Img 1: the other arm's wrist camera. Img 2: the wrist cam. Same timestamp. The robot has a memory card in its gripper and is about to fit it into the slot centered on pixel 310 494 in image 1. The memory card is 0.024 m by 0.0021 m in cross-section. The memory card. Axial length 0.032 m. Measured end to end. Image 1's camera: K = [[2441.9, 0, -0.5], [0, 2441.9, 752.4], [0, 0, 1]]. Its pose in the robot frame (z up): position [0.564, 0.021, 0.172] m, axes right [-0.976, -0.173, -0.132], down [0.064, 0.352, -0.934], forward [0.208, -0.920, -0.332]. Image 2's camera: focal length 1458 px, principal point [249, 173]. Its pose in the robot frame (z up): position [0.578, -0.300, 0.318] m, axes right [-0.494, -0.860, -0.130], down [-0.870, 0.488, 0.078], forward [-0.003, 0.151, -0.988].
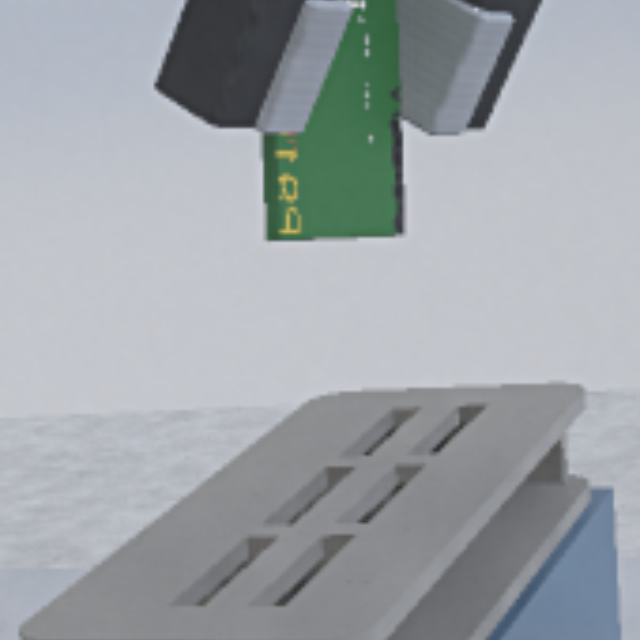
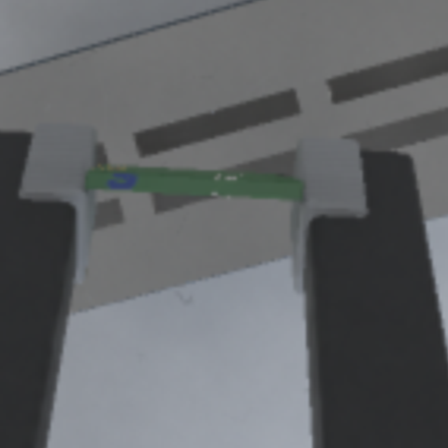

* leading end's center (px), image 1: [337, 238]
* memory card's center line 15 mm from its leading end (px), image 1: [332, 104]
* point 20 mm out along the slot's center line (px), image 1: [295, 329]
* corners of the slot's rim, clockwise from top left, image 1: [260, 524], [326, 467], [357, 466], [293, 524]
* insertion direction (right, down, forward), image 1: [0.13, 0.93, 0.33]
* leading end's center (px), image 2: [195, 177]
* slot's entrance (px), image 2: [216, 123]
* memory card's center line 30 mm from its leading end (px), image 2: [194, 184]
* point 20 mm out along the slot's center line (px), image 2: [194, 129]
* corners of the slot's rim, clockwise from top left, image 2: [132, 133], [294, 88], [301, 113], [139, 158]
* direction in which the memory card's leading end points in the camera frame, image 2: [-0.04, -0.03, 1.00]
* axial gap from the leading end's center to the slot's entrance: 30.1 mm
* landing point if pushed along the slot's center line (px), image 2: [228, 161]
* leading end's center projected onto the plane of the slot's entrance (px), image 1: [359, 493]
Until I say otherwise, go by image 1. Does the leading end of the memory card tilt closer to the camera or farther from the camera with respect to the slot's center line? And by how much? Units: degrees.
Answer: closer, 9.6 degrees
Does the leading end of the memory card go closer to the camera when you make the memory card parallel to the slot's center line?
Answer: no
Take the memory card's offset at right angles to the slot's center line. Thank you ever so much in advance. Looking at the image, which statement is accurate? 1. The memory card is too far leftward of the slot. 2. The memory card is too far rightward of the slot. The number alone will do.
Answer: 2
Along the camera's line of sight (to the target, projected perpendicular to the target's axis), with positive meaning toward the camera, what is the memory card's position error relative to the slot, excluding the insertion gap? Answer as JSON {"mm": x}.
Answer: {"mm": 1.7}
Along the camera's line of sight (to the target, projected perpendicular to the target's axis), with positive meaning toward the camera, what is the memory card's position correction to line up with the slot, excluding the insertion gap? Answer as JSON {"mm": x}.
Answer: {"mm": -1.7}
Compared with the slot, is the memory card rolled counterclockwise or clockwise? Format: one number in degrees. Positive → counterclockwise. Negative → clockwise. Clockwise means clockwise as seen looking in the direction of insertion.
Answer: -18.7
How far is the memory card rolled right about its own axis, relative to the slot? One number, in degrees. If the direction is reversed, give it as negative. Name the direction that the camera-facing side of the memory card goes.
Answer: -18.7
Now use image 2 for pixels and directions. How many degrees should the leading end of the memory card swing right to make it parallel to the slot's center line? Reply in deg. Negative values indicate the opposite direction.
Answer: 9.5
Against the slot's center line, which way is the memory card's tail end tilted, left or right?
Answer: right
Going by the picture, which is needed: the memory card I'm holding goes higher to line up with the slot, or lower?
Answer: higher
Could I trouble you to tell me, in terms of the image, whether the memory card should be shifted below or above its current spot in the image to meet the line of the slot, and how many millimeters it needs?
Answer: Above, 5.8 mm
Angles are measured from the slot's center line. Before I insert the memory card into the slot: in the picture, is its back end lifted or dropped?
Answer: Lifted
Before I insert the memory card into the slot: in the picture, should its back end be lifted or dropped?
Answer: Dropped
